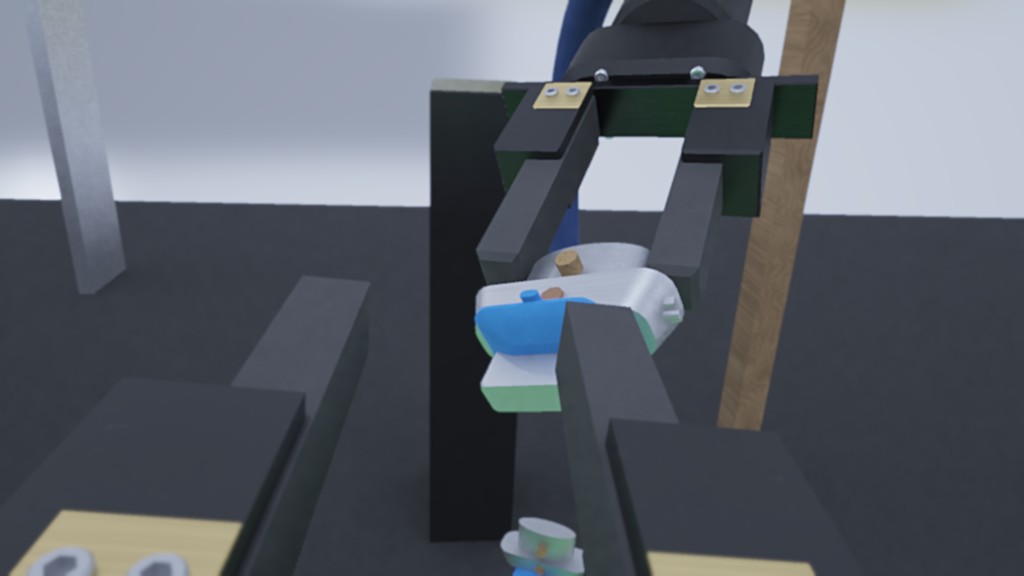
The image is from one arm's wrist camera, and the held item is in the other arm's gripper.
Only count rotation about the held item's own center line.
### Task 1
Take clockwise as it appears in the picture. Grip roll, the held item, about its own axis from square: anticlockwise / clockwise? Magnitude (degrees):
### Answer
Anticlockwise, 14°
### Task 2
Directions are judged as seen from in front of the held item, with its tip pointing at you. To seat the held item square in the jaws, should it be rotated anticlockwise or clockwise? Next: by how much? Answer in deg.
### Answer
Clockwise, 14°
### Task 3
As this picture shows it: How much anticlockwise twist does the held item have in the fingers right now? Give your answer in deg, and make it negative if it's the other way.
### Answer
14
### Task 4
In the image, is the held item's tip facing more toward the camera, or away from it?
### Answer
Toward
